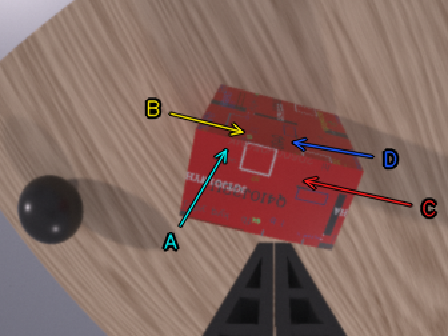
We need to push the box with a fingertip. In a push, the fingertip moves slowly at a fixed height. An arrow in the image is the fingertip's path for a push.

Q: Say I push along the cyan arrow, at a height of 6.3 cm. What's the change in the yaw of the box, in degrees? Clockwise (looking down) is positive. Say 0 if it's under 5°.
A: 41

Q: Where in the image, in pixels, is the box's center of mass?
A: (269, 158)
